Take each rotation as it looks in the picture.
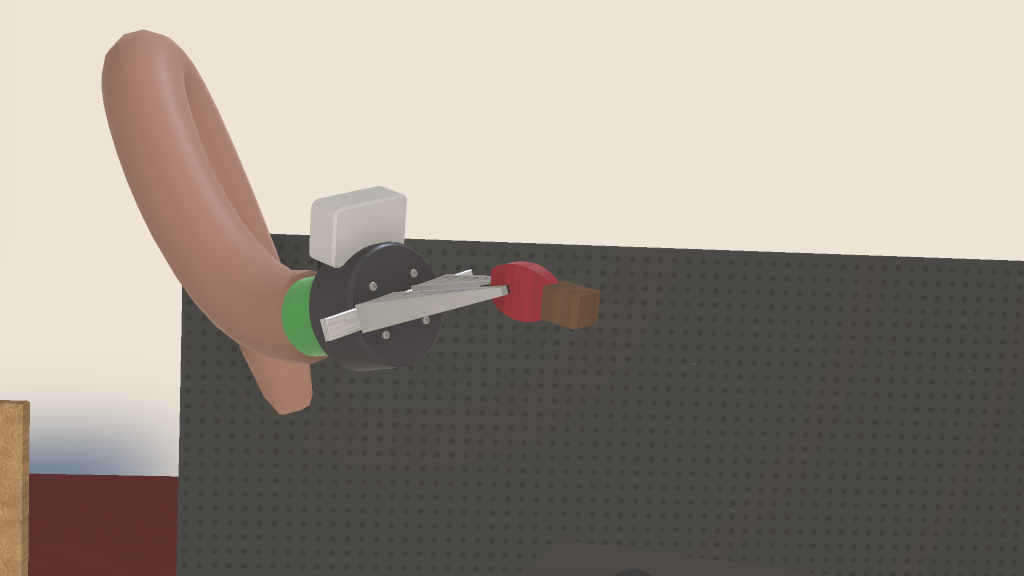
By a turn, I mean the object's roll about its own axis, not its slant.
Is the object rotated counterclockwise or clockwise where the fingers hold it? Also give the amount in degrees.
6° clockwise

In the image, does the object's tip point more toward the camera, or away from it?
toward
